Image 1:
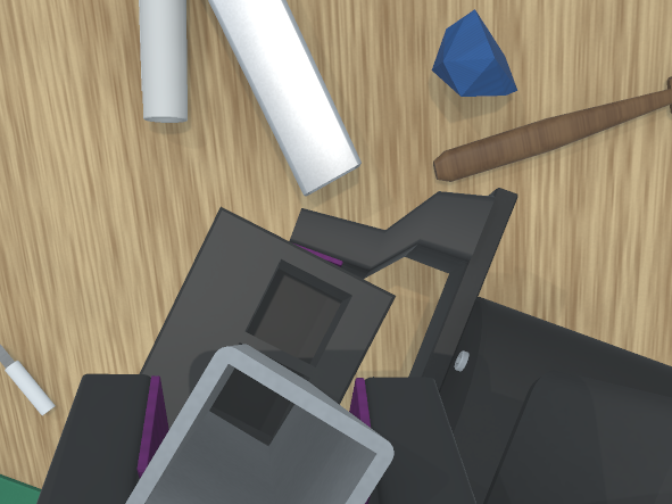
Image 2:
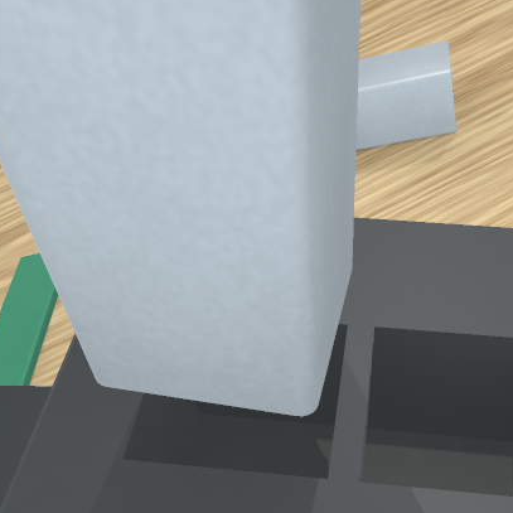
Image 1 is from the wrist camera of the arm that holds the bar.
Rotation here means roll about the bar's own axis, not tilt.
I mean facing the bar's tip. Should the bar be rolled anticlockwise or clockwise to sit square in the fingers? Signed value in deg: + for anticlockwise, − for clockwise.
-31

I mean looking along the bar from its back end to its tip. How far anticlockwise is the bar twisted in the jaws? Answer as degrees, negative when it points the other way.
-31

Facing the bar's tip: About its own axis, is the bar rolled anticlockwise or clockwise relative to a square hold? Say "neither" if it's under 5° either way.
anticlockwise

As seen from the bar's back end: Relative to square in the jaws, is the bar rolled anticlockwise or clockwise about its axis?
clockwise
